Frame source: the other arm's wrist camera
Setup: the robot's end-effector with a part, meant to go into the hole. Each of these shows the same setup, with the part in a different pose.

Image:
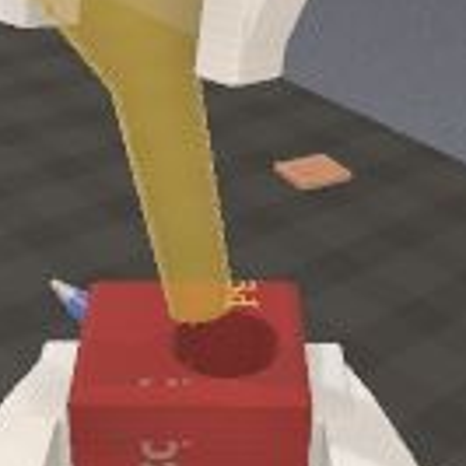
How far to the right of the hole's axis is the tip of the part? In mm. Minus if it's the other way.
-4.4

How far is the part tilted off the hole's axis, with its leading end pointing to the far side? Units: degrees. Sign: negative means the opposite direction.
-7

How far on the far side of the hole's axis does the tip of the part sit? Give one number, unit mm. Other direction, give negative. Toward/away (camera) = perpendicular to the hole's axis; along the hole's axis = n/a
3.0

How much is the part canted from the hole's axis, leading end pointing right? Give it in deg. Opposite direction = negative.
10

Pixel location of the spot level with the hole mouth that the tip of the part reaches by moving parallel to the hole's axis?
[202, 332]

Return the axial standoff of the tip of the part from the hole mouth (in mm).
6.0

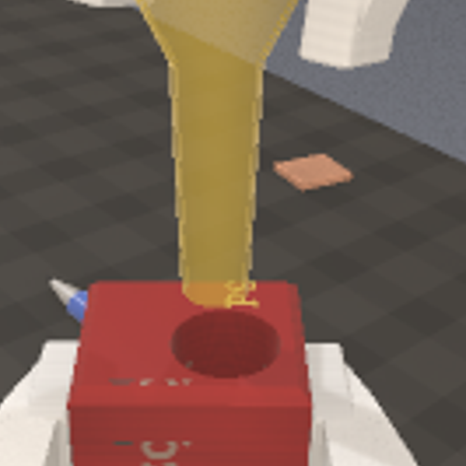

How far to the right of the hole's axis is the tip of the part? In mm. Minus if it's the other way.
-2.1

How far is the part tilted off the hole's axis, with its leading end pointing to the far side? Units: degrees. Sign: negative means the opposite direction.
-1

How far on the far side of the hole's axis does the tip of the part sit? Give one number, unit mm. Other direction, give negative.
0.6

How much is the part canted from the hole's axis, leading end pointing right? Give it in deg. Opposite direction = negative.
0

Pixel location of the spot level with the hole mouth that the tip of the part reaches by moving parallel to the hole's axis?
[214, 340]

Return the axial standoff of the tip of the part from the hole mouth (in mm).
11.9

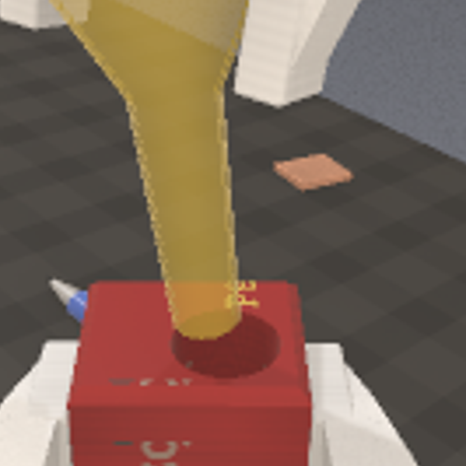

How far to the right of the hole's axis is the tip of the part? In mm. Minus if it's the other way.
-3.5

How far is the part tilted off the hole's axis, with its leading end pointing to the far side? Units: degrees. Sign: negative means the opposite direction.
-1

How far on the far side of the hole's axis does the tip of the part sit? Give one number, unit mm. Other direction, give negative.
-4.8

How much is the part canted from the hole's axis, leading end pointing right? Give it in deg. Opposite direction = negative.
7

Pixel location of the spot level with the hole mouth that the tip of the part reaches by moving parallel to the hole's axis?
[206, 358]

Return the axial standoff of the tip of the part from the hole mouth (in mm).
9.1

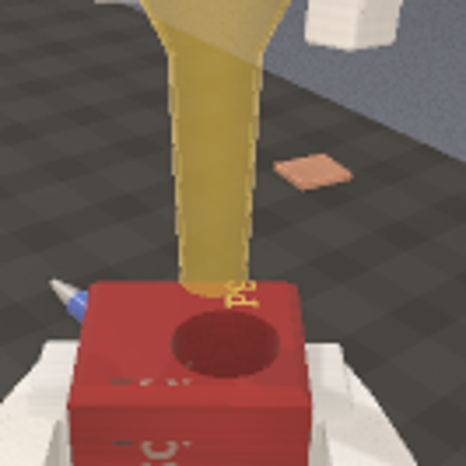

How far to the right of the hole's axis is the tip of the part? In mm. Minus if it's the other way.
-2.4

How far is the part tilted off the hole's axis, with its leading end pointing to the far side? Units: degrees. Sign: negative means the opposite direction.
0

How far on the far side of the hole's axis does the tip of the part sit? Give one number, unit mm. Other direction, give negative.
1.5

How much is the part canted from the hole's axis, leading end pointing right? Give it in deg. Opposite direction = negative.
0

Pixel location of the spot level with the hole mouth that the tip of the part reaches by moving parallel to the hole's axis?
[213, 337]

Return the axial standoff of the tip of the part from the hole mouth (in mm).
13.4

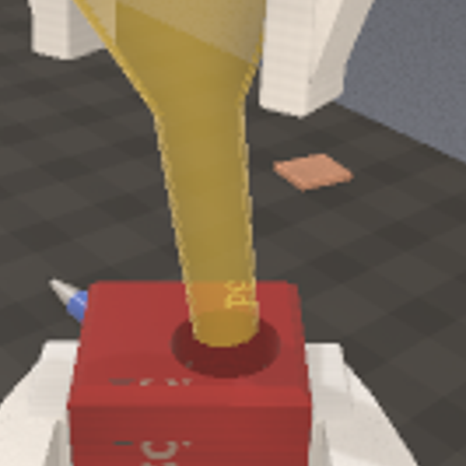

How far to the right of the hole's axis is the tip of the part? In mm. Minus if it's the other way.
0.0

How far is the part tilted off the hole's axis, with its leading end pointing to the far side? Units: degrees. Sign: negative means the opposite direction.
-6

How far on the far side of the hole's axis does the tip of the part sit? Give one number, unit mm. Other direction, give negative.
0.0

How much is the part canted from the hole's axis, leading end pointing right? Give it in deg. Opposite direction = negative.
7

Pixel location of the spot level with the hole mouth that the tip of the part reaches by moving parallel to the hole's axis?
[225, 342]

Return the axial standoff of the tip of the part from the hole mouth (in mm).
3.0

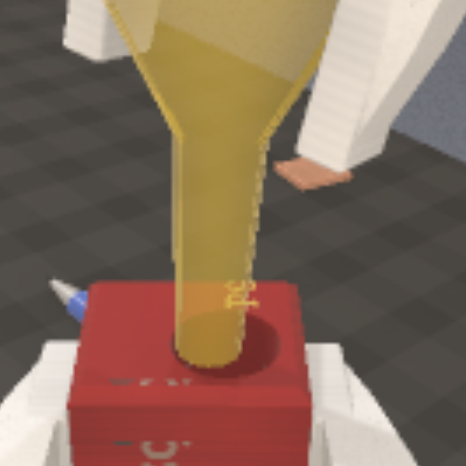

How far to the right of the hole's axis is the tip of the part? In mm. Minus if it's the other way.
-3.2

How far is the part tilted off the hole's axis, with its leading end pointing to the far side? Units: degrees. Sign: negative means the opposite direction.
2

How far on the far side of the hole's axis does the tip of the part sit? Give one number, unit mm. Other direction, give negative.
-4.6

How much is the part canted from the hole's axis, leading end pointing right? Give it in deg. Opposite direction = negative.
-3

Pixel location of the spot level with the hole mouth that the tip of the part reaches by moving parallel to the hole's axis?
[208, 358]

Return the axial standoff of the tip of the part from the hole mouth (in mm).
3.0

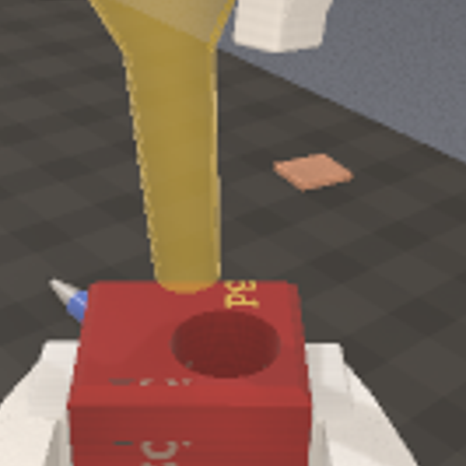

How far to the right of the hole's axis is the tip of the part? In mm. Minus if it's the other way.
-7.1

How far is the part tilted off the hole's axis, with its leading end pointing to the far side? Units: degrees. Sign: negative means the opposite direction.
-2

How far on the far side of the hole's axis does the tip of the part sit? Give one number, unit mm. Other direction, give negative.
5.4

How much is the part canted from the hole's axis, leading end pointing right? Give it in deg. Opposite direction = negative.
3

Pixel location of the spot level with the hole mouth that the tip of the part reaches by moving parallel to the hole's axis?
[188, 325]

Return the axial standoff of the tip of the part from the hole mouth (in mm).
11.5

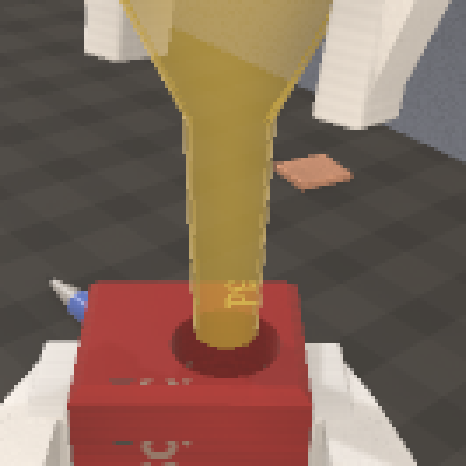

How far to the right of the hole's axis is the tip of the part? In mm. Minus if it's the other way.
0.0

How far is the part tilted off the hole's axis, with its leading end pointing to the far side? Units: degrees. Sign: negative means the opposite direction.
0

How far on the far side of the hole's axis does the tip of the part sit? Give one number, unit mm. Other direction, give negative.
0.0

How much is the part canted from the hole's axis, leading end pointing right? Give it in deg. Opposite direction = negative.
0

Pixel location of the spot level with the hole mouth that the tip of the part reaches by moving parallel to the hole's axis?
[225, 342]

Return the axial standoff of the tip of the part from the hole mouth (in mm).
3.3
